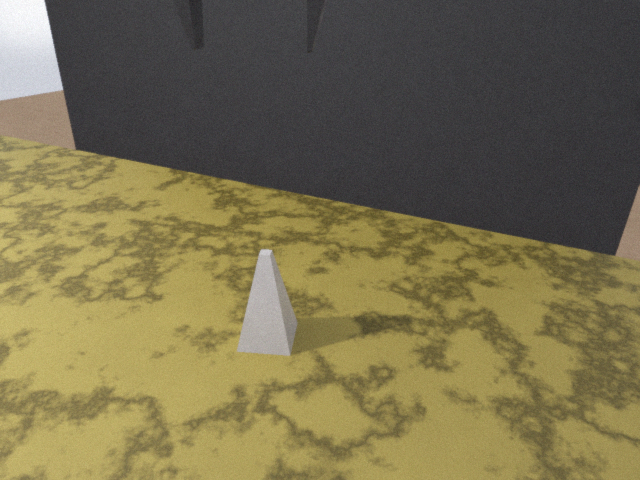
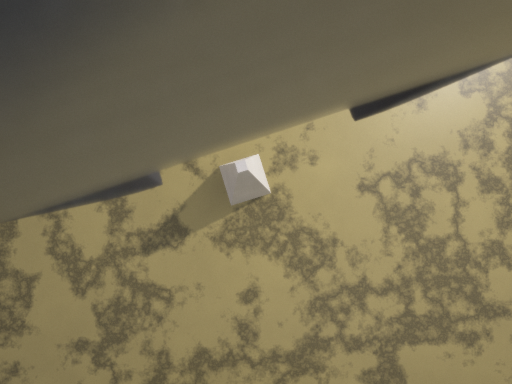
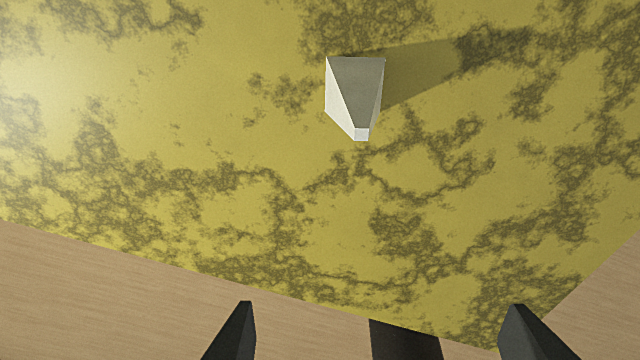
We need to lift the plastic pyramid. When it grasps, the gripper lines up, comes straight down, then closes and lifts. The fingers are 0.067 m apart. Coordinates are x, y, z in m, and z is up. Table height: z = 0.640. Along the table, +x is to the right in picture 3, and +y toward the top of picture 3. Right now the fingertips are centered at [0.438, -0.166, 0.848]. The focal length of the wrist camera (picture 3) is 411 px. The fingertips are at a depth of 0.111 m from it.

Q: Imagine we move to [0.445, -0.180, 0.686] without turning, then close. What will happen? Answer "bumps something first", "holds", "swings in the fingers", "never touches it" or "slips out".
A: holds

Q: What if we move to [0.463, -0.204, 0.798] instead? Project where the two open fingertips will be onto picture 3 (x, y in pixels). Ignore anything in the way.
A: [339, 278] and [498, 280]

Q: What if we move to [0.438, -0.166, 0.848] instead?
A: [256, 318] and [505, 321]

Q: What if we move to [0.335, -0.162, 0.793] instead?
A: [2, 187] and [179, 188]

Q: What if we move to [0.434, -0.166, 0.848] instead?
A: [238, 318] and [487, 321]

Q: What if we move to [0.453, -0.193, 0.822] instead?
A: [312, 306] and [500, 308]

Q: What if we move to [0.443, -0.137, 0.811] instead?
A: [281, 157] and [502, 158]

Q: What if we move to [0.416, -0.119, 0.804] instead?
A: [189, 93] and [415, 94]
